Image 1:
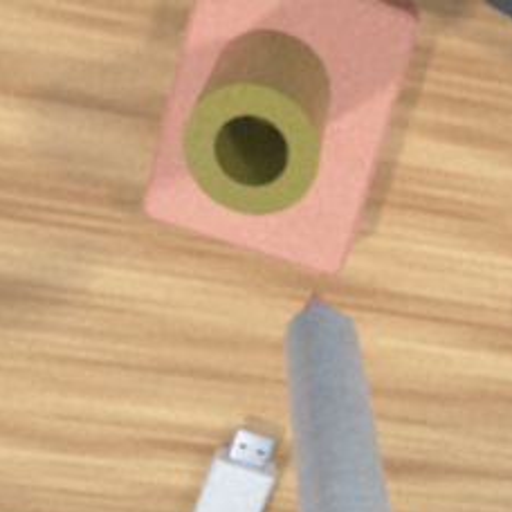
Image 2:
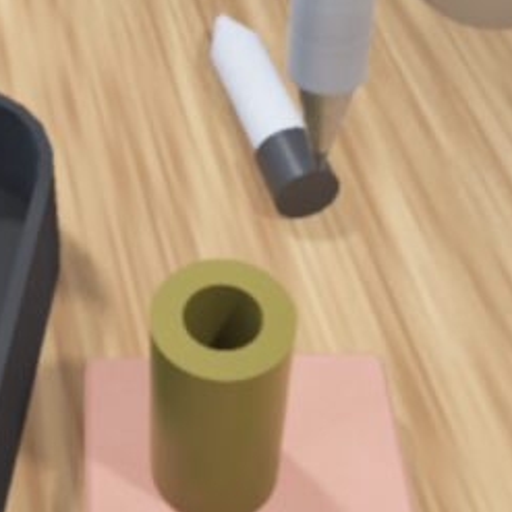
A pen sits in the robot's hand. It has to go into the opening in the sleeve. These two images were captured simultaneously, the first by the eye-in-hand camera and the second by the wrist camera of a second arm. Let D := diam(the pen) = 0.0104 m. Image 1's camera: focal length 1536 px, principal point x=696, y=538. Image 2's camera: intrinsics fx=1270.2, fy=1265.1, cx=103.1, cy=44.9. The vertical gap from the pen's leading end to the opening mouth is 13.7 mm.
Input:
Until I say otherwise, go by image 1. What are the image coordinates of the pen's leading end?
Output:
x=315, y=293

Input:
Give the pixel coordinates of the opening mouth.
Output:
x=251, y=151

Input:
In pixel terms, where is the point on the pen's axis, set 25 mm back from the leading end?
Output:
x=324, y=363

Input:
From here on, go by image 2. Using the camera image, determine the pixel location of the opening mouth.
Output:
x=222, y=317

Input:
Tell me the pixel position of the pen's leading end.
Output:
x=318, y=168

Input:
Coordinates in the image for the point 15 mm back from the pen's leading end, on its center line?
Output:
x=325, y=82

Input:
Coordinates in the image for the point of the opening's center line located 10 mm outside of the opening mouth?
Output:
x=225, y=271

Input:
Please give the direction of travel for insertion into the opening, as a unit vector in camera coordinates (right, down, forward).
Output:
[0.03, 0.74, 0.67]

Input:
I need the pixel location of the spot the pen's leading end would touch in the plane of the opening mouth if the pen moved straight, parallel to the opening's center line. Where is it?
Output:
x=310, y=232

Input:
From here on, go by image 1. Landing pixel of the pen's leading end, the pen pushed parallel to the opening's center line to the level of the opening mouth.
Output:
x=320, y=262

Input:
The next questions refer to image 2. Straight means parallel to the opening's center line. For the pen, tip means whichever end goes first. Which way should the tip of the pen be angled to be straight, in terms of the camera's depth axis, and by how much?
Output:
Away from the camera, 6°

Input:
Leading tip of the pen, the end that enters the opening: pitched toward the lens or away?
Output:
Toward the lens

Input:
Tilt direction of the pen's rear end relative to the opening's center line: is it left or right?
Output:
left

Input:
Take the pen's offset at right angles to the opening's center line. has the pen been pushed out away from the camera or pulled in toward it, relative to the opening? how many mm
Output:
pushed out away from the camera, 16.6 mm

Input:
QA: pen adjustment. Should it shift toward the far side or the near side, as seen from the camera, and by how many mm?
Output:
Near side, 16.6 mm
